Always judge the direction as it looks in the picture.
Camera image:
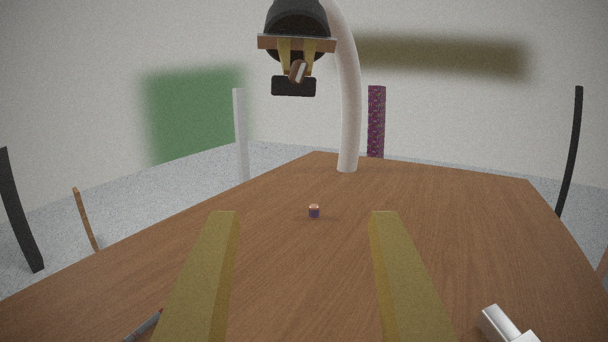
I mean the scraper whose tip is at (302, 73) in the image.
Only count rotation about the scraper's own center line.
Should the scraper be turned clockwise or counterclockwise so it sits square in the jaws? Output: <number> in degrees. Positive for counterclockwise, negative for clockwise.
16
